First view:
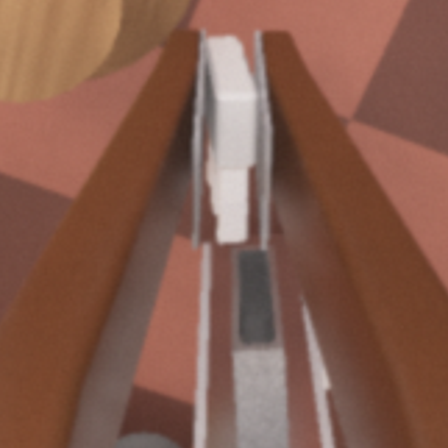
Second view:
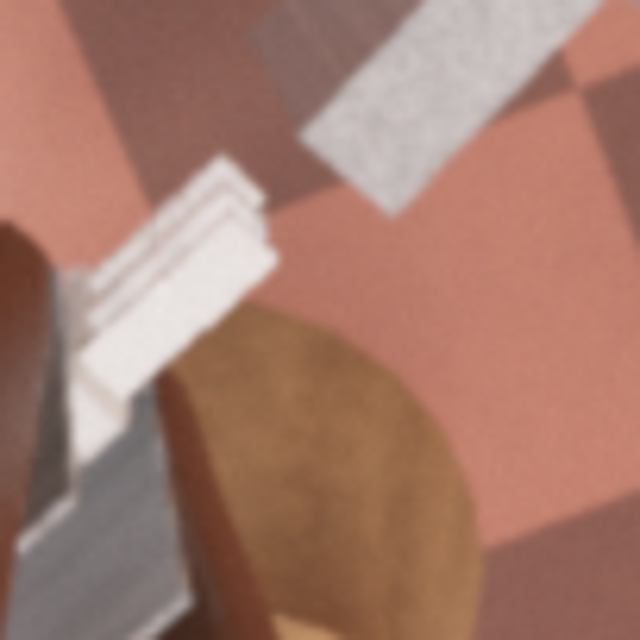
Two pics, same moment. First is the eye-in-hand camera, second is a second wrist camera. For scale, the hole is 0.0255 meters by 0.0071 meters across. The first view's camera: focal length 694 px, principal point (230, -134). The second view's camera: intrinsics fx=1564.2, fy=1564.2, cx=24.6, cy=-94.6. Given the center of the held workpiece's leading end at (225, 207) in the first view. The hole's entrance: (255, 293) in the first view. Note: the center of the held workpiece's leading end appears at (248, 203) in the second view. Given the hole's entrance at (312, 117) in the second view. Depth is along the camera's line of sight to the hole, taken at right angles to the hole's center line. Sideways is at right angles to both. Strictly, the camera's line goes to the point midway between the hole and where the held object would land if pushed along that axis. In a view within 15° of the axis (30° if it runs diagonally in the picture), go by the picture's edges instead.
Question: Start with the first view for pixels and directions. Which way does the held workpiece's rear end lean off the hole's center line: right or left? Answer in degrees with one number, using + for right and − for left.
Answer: 4
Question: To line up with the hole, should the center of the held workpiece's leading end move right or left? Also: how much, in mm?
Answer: 6 mm right
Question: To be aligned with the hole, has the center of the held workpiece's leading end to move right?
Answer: yes
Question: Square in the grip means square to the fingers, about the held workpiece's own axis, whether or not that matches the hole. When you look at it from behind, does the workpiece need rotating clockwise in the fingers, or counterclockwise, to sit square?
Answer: clockwise
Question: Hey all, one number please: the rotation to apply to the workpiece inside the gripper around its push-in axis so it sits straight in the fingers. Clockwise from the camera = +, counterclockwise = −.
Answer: 8°
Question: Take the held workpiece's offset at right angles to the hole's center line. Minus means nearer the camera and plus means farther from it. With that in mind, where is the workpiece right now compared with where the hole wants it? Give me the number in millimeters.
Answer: +12 mm
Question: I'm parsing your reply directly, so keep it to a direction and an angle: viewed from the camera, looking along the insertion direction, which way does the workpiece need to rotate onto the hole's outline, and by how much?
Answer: clockwise 8°
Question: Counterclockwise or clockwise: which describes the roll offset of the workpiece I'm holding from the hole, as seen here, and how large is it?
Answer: Counterclockwise, 8°.
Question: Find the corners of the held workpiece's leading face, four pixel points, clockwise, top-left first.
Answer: (207, 178), (231, 177), (246, 240), (218, 243)
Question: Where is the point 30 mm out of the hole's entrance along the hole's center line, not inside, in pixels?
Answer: (248, 167)
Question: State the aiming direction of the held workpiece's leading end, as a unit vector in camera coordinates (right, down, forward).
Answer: [-0.02, 0.98, 0.19]
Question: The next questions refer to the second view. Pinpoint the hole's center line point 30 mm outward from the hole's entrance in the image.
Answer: (81, 359)
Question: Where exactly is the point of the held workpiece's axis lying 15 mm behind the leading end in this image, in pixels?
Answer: (134, 306)
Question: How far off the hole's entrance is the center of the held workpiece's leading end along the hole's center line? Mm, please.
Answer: 12 mm
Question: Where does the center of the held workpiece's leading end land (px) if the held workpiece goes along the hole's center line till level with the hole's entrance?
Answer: (332, 114)
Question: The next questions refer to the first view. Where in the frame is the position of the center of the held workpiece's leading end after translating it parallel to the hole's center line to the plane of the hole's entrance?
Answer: (228, 253)
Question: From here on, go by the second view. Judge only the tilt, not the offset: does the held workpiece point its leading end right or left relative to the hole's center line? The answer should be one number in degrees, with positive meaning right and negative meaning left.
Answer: 4
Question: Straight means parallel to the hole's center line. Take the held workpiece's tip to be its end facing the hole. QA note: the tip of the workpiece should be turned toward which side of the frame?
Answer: Left
